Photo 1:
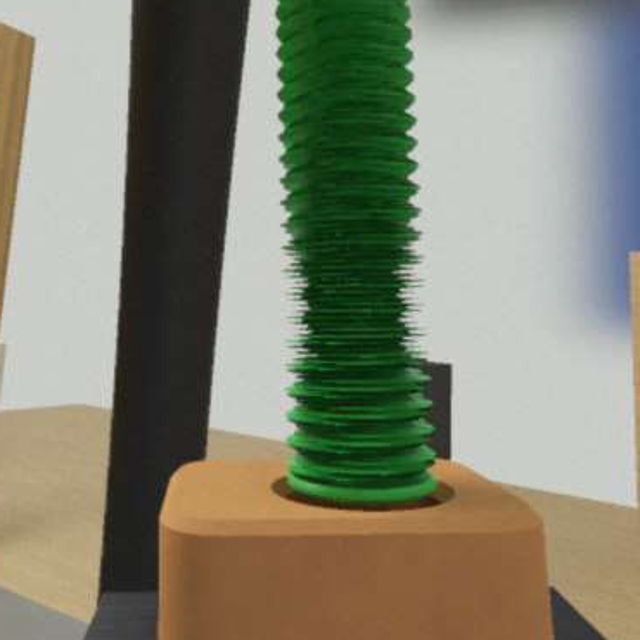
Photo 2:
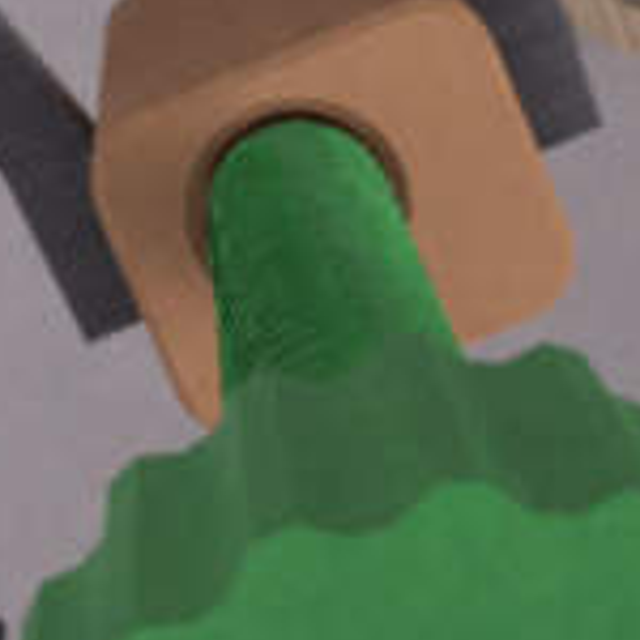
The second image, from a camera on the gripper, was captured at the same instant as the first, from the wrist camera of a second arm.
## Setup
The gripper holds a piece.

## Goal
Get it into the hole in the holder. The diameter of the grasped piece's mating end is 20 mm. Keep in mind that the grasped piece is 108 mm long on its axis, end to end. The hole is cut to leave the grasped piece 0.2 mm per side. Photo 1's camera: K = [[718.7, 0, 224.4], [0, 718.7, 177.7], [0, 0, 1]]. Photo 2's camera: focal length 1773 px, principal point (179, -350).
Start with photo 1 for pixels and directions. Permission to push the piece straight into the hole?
Yes. It's lined up and straight, so guide it straight in.
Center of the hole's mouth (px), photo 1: (360, 487)
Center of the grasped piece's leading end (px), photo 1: (361, 485)
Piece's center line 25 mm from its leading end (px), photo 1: (353, 292)
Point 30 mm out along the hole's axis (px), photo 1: (351, 258)
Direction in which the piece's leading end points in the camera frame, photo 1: [0.01, 0.98, -0.18]
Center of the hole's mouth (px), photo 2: (298, 210)
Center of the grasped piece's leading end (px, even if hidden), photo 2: (298, 212)
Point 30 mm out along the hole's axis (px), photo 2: (327, 323)
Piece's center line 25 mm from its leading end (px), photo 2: (321, 302)
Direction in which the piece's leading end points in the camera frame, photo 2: [-0.02, -0.01, 1.00]
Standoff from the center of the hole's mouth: 0 mm
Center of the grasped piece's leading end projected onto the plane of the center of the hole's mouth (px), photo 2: (298, 211)
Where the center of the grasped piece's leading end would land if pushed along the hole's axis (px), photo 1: (361, 487)
